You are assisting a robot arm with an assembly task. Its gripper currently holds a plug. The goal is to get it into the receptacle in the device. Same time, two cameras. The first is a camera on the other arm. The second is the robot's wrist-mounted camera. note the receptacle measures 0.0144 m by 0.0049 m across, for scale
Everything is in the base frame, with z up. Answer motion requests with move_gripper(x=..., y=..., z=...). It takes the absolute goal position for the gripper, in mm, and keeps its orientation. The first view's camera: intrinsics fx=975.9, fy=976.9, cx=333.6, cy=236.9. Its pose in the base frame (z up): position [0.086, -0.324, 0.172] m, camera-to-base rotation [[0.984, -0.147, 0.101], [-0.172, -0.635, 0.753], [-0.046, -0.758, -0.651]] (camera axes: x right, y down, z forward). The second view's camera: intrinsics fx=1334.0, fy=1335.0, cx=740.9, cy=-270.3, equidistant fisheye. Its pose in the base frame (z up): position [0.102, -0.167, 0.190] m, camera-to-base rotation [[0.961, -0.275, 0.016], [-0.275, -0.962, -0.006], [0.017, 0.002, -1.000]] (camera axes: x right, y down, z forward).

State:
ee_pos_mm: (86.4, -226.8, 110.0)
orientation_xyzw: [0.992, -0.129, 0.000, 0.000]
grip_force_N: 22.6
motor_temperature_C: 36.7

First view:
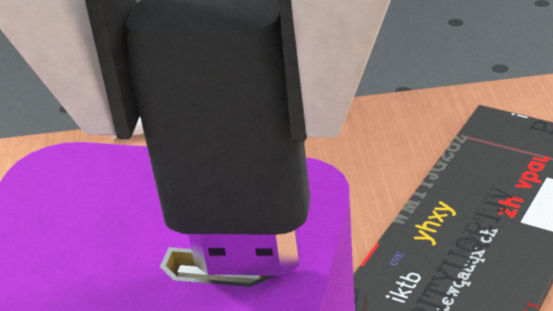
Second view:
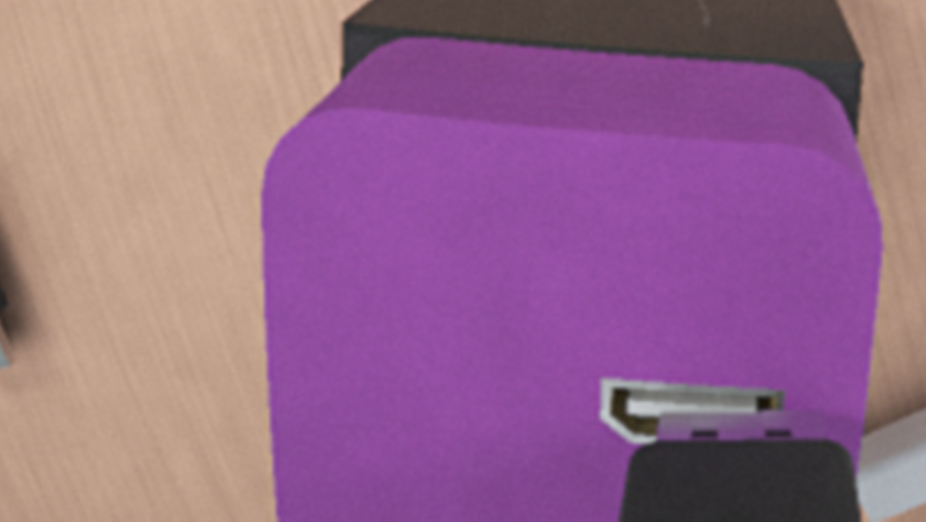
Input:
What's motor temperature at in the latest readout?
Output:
36.7 C

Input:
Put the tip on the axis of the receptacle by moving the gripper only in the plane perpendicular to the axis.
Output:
move_gripper(x=82.4, y=-224.8, z=110.0)
